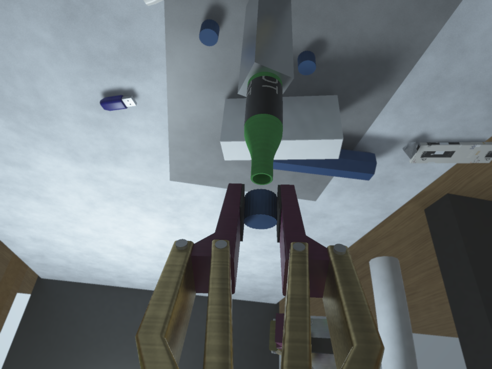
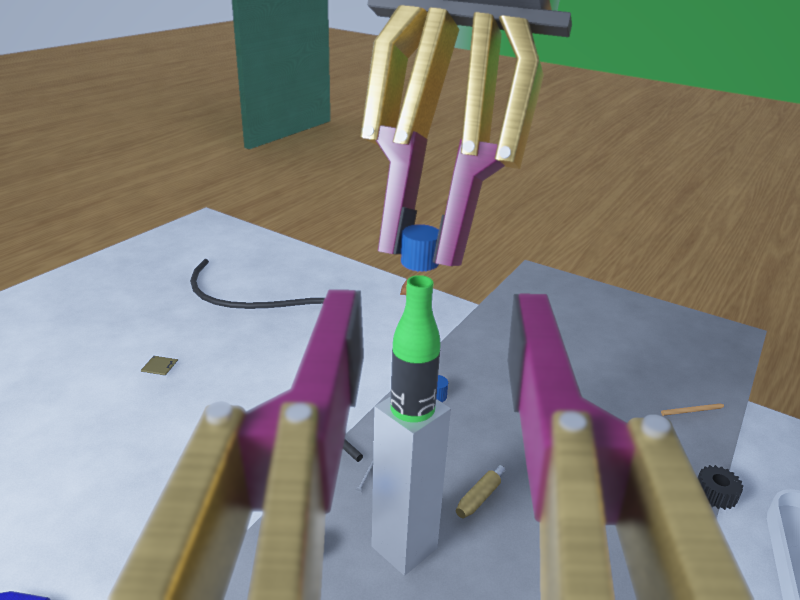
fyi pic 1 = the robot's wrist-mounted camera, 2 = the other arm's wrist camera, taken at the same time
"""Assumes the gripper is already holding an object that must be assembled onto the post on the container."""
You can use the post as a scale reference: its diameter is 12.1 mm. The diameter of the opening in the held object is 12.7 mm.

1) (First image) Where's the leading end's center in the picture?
(260, 197)
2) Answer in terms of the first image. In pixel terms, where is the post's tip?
(261, 179)
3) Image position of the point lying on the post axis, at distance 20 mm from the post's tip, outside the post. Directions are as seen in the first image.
(260, 211)
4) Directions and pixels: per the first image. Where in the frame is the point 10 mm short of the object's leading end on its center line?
(260, 214)
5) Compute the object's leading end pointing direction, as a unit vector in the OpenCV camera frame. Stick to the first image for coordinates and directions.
[0.05, -0.84, 0.53]
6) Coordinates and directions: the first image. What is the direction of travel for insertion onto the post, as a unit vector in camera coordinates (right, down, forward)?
[0.05, -0.84, 0.53]
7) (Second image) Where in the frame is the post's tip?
(420, 281)
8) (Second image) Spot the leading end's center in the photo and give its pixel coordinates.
(420, 262)
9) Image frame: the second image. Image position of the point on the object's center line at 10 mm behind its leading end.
(421, 241)
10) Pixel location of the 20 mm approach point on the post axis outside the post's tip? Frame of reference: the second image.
(422, 241)
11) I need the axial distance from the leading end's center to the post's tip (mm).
10.5
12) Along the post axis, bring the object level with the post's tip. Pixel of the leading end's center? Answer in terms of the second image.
(418, 282)
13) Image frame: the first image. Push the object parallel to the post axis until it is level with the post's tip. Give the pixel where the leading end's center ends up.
(261, 180)
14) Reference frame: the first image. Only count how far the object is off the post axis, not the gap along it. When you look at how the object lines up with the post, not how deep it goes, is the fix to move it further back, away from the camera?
No
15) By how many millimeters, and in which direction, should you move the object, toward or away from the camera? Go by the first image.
1.5 mm toward the camera
